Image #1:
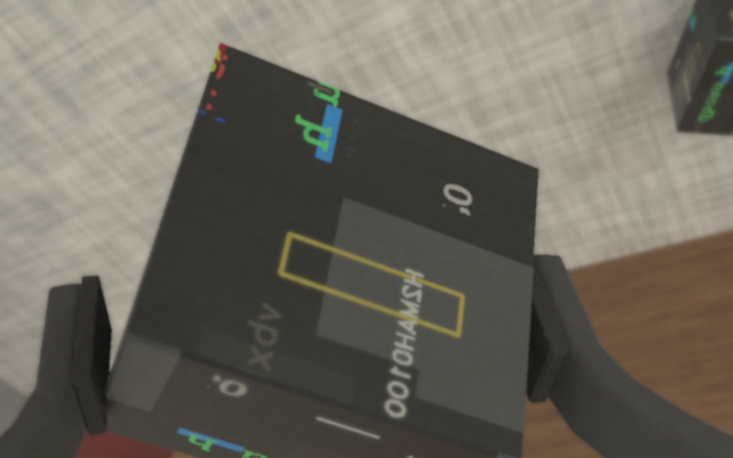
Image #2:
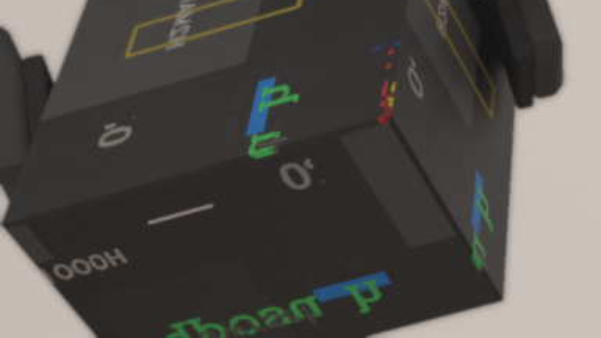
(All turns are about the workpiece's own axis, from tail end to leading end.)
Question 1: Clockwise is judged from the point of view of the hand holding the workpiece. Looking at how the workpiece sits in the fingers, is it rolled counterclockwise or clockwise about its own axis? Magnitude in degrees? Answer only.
clockwise, 16.9°
